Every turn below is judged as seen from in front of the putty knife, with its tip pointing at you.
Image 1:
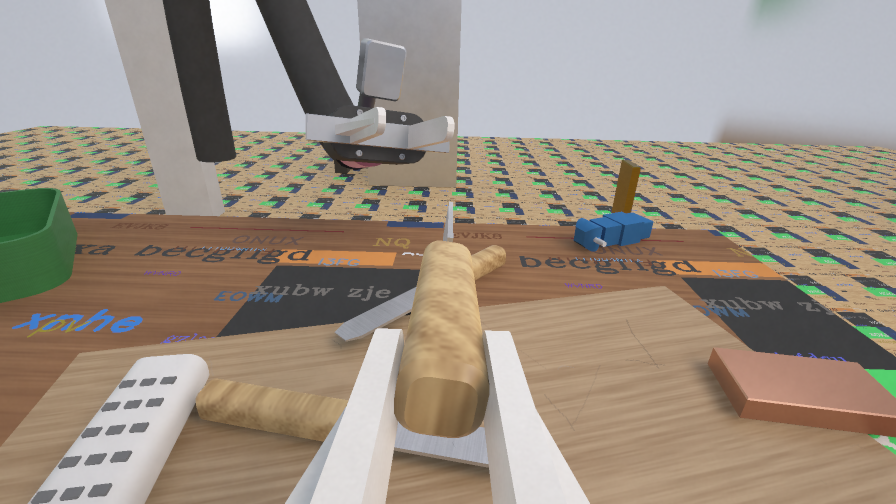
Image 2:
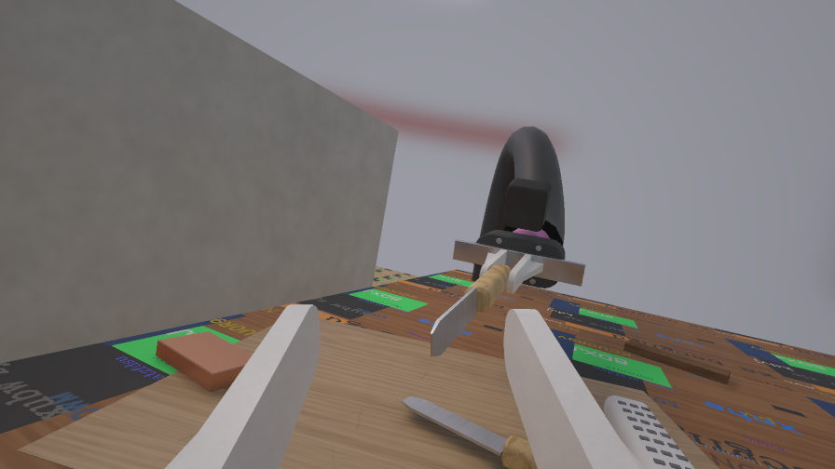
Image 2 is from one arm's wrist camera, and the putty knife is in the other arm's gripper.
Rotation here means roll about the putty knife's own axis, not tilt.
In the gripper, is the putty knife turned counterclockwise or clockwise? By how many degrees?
8° counterclockwise

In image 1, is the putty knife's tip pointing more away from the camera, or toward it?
away
